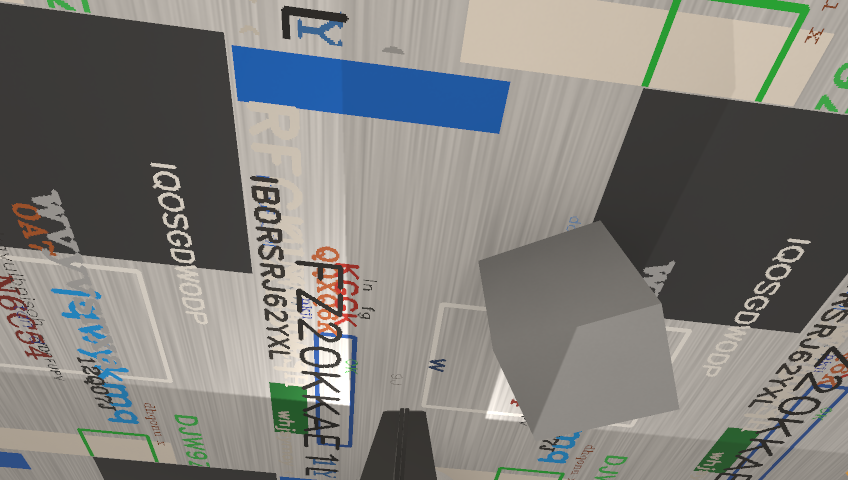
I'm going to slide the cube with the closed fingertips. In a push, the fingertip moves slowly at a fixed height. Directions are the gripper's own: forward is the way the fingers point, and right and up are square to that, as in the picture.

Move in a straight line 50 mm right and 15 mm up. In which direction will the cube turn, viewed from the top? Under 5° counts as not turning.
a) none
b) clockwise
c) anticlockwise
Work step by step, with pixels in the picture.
The push goes from (405, 421) to (582, 389).
In the picture, it goes mostly right.
The center of mass is at (568, 327). Projected to the push's height, it's at (580, 356).
The push's line passes below the center of mass.
Pushing right, below the center of mass, turns it counterclockwise.
Answer: c

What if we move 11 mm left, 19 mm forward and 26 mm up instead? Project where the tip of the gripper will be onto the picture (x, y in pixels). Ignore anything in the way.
(369, 313)

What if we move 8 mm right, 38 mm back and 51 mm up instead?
(423, 435)
